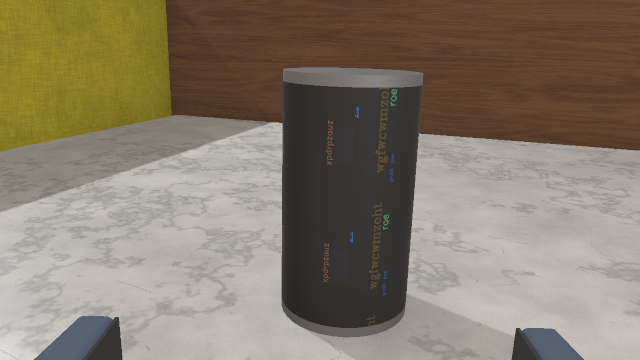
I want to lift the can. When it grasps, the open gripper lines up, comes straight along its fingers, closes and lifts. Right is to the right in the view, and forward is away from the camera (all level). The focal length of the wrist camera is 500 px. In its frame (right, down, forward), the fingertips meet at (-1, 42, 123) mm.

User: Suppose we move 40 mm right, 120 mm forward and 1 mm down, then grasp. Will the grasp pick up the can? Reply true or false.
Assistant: false

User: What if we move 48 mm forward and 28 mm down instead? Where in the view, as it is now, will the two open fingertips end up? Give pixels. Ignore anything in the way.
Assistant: (180, 336) and (451, 343)

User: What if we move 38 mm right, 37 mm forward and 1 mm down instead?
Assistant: (284, 283) and (585, 291)

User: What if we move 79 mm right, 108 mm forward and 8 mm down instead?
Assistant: (385, 227) and (594, 233)

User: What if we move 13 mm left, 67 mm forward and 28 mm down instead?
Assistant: (158, 307) and (405, 314)
